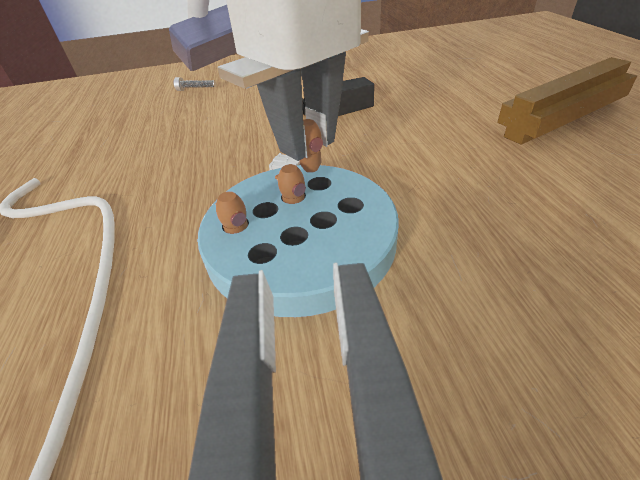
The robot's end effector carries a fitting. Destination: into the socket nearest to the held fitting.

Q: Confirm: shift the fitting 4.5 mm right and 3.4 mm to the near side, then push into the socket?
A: Yes. It's already straight, so go ahead.
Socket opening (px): x=319, y=183
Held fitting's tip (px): x=311, y=168
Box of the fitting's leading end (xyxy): [304, 165, 318, 172]
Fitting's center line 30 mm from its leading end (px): x=306, y=126
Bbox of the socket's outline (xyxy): [307, 176, 331, 190]
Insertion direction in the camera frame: [0.07, 0.73, 0.68]
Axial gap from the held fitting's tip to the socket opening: 9.9 mm
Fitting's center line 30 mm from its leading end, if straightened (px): x=306, y=126
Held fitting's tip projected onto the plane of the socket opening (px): x=312, y=181
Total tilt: 0.0°
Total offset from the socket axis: 5.6 mm
